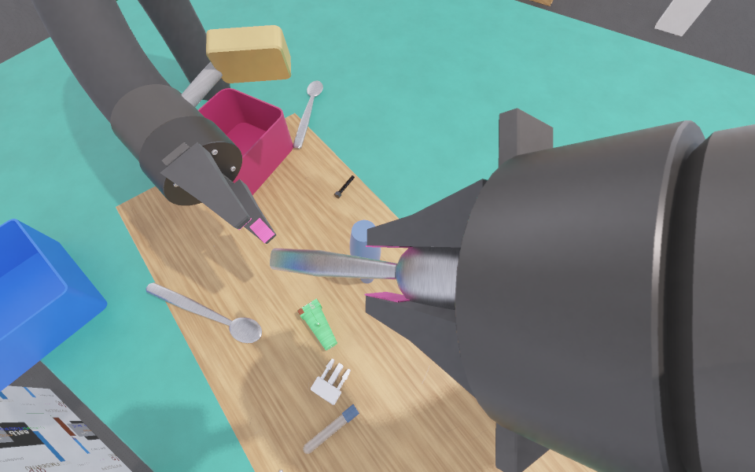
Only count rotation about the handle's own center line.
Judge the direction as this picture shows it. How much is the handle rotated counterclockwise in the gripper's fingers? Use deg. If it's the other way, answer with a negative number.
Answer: -4
